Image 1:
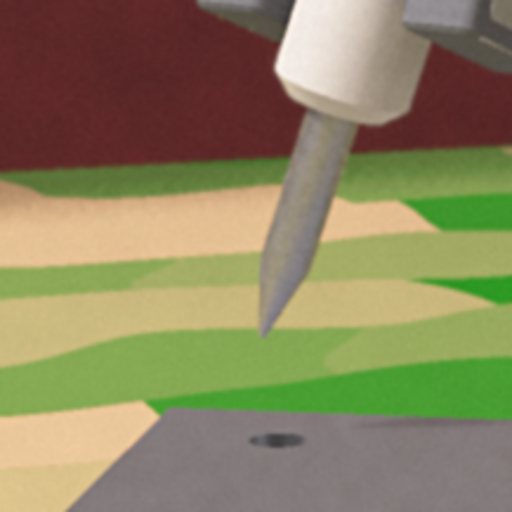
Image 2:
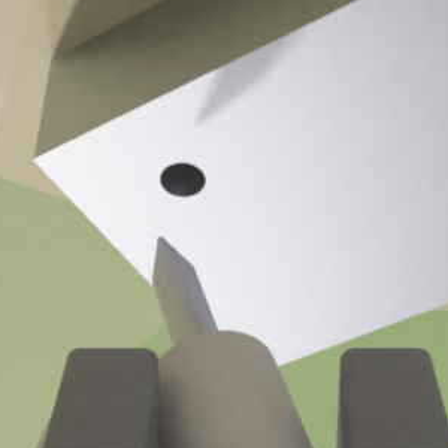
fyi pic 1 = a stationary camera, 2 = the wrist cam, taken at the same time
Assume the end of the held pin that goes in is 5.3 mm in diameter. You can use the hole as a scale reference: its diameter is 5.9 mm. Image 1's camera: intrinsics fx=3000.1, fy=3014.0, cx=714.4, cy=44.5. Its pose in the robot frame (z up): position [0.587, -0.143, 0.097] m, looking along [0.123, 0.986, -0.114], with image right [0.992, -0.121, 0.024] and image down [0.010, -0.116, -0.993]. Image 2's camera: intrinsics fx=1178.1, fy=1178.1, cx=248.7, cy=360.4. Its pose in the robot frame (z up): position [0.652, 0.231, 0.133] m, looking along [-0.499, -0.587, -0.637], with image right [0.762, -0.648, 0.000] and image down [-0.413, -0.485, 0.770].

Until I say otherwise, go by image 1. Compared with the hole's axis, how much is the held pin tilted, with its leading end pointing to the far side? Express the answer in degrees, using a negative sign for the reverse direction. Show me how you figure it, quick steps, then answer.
If it were straight, the held pin would be seen about 78° from end-on
It's seen about 75° from end-on
Its back end leans 78 - 75 = 3° to the near side, so its leading end points to the far side
=> 3

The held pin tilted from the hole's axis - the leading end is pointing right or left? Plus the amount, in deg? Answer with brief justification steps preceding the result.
Leading end at [261, 336]
30 mm back along its center line: [351, 59]
If it were straight, that would be at [263, 43]
The difference has a component of 88.2 px right
At about 9.99 px/mm, that's 88.2 / 9.99 = 8.8 mm
Its back end leans asin(8.8 / 30) = 17° that way, so its leading end points left
=> 17 degrees left

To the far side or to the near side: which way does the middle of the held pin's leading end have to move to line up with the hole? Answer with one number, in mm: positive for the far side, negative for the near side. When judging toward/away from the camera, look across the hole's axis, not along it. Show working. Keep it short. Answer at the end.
Image 1: leading end at [261, 336], hole at [278, 440]
Image 2: leading end at [160, 238], hole at [182, 180]
Let g be the gap along the axis, d the offset away from image 1's camera, and s the offset to the right in image 1
s ≈ -1.8 mm
In image 1 it looks 10.5 mm out along the axis: 0.97 g + 0.24 d = 10.5
In image 2 it looks -2.3 mm across the axis (right is positive): -0.73 d + 0.69 s = -2.3
Solving: g = 10.5 mm, d = 1.4 mm
=> -1.4

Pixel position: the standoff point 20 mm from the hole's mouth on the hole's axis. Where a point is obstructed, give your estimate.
[279, 246]

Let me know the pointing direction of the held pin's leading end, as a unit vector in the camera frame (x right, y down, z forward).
[-0.32, 0.94, 0.12]

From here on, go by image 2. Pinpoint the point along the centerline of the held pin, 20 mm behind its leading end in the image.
[197, 342]

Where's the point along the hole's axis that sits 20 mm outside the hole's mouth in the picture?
[176, 296]

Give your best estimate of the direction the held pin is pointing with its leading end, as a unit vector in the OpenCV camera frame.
[-0.26, -0.64, 0.73]

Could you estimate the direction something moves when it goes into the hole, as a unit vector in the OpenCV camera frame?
[0.00, -0.77, 0.64]

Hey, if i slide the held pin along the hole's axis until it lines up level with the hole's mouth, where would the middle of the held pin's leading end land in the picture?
[164, 180]

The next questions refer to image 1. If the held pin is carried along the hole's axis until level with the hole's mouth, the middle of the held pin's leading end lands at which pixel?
[261, 436]

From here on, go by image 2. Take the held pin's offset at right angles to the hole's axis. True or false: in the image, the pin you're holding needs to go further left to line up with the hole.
False
